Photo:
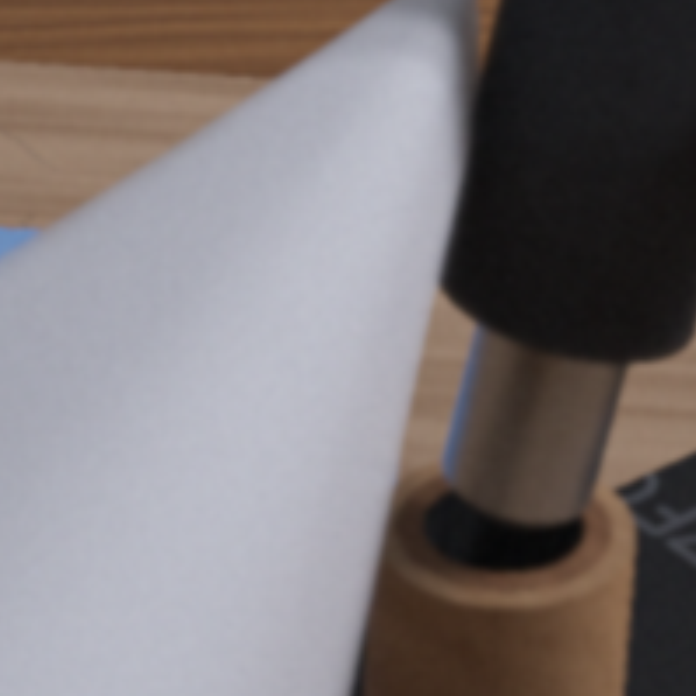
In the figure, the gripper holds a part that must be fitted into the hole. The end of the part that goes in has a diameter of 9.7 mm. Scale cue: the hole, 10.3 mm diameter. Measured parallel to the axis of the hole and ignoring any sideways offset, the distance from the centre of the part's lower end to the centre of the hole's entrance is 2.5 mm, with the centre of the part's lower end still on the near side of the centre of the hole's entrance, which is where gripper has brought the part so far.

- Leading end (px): (512, 495)
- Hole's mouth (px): (504, 525)
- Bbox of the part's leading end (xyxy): [459, 463, 565, 529]
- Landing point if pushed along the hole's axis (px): (510, 531)
